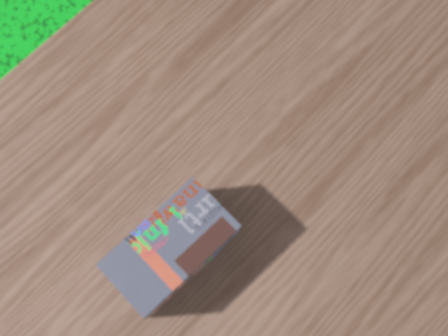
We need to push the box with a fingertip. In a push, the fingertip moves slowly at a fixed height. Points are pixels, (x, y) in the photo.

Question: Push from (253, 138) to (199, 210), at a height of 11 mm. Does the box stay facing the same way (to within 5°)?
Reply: Yes.
